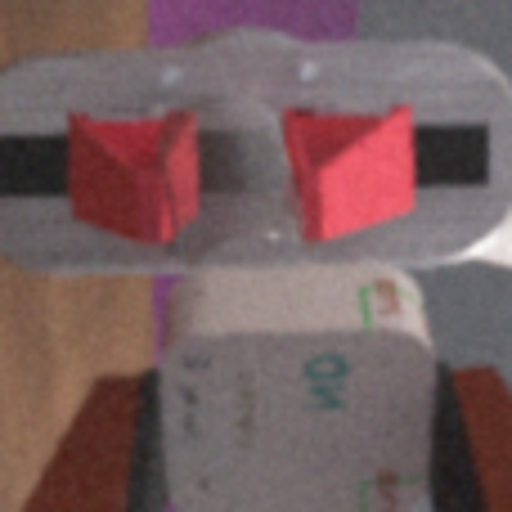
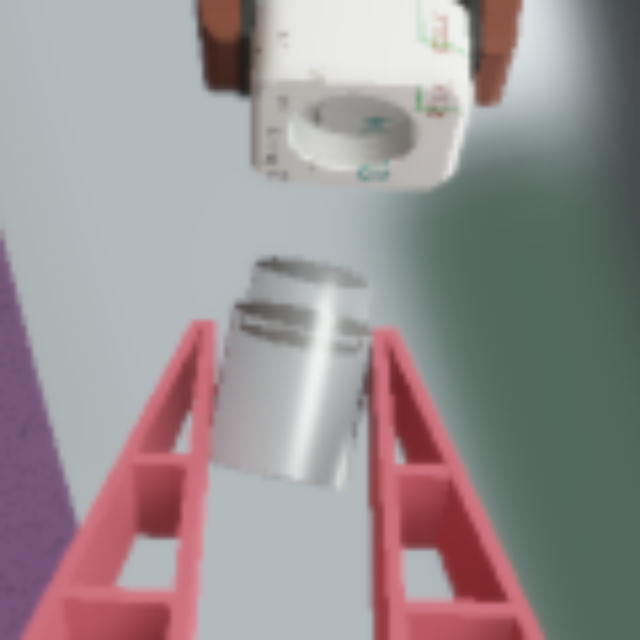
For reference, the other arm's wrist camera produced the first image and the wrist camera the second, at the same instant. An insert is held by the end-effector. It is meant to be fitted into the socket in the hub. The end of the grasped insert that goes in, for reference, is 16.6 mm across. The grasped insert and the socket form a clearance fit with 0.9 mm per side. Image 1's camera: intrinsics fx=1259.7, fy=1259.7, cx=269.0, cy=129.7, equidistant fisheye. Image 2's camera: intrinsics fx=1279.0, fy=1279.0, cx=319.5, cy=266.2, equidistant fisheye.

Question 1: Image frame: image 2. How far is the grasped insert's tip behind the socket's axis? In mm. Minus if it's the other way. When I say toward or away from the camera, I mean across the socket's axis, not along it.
-0.3

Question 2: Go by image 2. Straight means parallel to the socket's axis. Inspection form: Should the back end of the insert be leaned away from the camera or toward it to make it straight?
The back end should be leaned 19° toward the camera.

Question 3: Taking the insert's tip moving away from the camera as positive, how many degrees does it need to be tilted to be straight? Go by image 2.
19°

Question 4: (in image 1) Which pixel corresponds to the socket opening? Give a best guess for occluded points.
(288, 363)

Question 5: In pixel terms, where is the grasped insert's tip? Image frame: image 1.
(247, 271)

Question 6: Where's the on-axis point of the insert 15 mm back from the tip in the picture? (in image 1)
(231, 198)

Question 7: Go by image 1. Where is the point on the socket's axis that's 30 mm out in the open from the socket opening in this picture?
(282, 249)

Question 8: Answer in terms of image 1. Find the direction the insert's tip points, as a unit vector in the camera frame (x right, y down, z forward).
[0.17, 0.67, -0.72]

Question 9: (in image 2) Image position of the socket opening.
(353, 134)

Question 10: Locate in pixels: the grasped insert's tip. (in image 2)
(313, 272)

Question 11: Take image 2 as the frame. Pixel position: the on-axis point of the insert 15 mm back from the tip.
(292, 379)

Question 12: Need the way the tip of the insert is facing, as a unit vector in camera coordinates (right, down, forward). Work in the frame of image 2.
[0.19, -0.96, 0.19]

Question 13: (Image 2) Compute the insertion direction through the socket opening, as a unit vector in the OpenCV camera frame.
[0.02, -0.87, 0.50]

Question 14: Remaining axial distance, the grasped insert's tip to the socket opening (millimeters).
23.8 mm

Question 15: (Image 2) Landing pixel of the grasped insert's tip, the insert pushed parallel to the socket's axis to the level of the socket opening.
(317, 132)

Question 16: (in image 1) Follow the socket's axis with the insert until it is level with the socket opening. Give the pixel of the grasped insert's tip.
(248, 364)
